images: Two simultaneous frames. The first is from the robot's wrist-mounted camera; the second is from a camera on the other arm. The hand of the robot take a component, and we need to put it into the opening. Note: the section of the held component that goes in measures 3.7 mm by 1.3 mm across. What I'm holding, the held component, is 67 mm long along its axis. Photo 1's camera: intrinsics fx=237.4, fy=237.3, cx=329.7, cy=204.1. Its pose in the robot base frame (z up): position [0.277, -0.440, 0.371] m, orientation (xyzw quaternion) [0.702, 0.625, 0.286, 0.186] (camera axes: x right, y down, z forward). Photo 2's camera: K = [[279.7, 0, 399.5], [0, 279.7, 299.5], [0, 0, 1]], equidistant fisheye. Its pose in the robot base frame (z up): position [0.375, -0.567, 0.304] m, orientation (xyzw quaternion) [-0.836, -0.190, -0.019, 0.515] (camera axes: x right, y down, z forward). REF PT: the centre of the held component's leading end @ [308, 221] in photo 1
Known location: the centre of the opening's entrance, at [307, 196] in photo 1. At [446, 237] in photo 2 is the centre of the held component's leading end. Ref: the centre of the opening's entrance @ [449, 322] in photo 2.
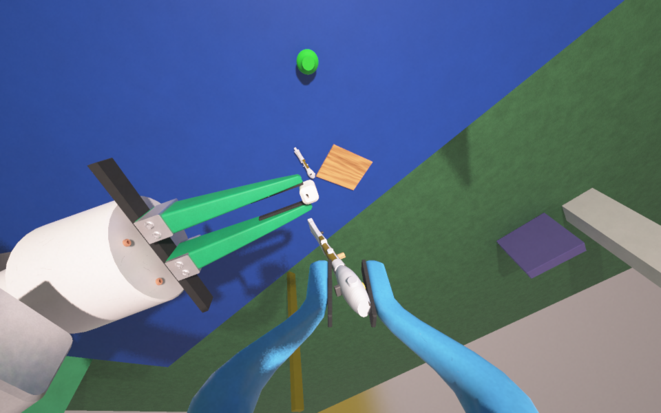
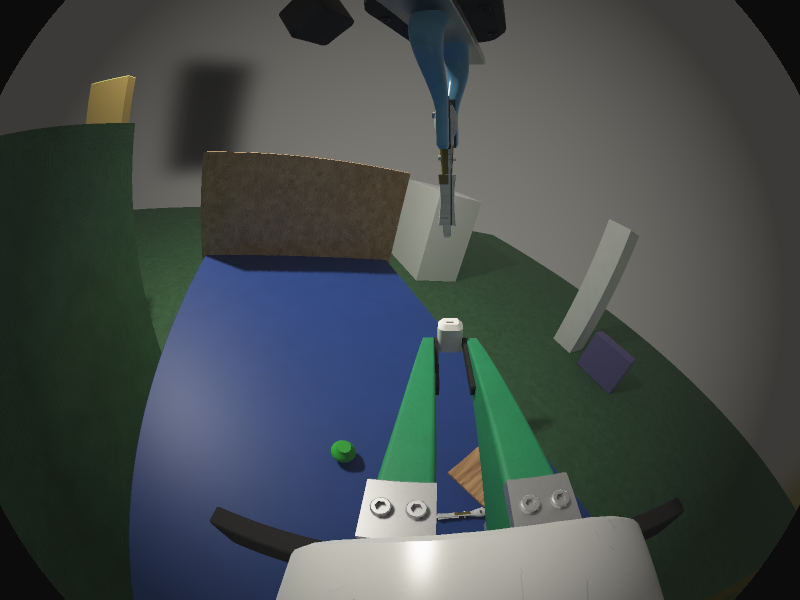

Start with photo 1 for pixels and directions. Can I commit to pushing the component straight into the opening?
Not yet. Swing the component's back end 11.0° left, pivoting on its tip. Roll it 5.6° counterclockwise, as seen from its back end. Shift the component 0.0015 m right and 0.0029 m to the far side. Then push it straight in.
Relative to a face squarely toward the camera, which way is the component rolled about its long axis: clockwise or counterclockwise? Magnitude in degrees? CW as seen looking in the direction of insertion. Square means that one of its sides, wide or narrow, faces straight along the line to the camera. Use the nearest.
Unclear from this view: somewhere between 21.0° clockwise and 28.0° counterclockwise. I'd look again from closer, or from another side.
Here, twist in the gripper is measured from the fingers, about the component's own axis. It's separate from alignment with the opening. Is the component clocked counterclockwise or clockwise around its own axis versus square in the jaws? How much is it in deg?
Hard to tell from this view: somewhere between 5.0° clockwise and 41.0° counterclockwise. I'd look again from closer, or from another side.
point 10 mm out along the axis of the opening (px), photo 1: [308, 201]
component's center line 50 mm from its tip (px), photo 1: [343, 275]
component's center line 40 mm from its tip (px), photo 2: [446, 153]
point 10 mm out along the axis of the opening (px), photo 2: [450, 305]
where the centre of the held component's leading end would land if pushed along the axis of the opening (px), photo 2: [444, 323]
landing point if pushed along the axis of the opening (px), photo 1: [304, 192]
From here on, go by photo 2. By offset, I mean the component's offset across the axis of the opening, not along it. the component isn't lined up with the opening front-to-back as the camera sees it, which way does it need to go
back, away from the camera
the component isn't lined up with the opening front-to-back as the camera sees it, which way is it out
forward, toward the camera
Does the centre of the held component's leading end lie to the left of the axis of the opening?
yes
